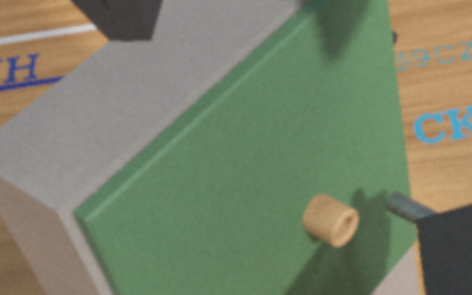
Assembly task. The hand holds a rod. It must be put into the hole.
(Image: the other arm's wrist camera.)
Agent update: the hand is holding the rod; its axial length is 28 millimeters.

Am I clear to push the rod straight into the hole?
No. Move the rod 9.3 mm toward the bottom of the picture and 4.7 mm to the near side. Then guide it straight in.
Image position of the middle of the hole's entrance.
(346, 228)
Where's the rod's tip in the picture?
(392, 201)
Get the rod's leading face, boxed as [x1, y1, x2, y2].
[386, 191, 399, 210]
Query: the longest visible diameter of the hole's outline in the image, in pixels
23
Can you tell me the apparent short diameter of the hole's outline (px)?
10
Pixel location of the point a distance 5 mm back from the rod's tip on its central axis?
(412, 211)
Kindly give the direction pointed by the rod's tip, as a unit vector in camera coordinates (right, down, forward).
[-0.83, -0.39, 0.41]
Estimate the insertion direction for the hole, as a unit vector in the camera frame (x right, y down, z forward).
[-0.83, -0.39, 0.40]
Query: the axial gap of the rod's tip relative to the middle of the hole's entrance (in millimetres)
4.1
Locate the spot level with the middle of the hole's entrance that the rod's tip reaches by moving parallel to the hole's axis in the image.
(376, 193)
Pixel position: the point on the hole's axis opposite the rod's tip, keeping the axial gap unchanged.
(362, 237)
